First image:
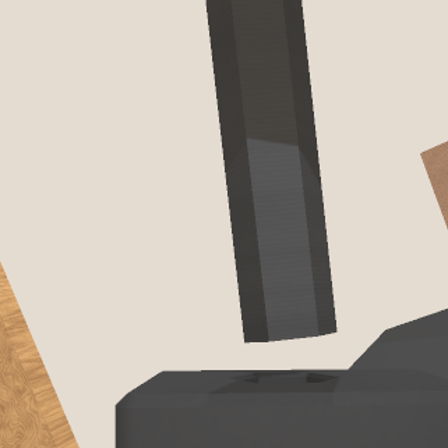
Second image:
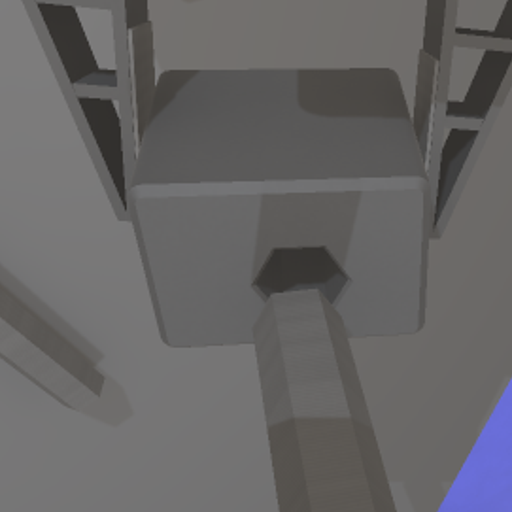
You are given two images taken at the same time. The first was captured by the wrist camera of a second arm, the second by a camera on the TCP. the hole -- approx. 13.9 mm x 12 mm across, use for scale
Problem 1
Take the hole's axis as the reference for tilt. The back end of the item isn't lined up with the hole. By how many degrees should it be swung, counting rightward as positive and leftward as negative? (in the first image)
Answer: +6°

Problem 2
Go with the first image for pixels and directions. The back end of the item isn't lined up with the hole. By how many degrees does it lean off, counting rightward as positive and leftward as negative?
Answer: -6°

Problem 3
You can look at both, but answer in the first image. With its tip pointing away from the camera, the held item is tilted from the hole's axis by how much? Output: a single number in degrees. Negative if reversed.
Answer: 0

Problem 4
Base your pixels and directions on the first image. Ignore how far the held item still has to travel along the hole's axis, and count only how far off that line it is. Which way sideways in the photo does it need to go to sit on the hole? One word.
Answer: left

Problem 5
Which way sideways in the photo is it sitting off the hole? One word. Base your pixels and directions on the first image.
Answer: right

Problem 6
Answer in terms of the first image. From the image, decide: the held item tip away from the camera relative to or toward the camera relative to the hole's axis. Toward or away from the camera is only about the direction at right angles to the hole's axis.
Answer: away

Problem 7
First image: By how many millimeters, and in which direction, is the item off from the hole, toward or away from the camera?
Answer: 3.1 mm away from the camera

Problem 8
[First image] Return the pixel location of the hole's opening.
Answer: [285, 377]

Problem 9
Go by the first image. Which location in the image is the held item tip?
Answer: [291, 337]

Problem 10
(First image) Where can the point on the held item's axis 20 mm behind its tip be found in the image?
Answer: [275, 196]

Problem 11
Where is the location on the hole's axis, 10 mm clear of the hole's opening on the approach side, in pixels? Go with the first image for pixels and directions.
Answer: [285, 304]

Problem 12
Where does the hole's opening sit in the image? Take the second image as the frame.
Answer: [302, 283]

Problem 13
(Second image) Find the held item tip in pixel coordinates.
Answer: [297, 322]

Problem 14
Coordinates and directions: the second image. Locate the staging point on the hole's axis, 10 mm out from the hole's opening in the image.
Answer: [304, 325]

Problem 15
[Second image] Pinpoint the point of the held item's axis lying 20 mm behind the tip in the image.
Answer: [317, 416]

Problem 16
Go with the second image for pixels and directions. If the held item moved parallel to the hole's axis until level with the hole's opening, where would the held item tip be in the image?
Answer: [296, 300]

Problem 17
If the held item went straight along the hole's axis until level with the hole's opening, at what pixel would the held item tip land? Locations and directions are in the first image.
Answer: [291, 375]
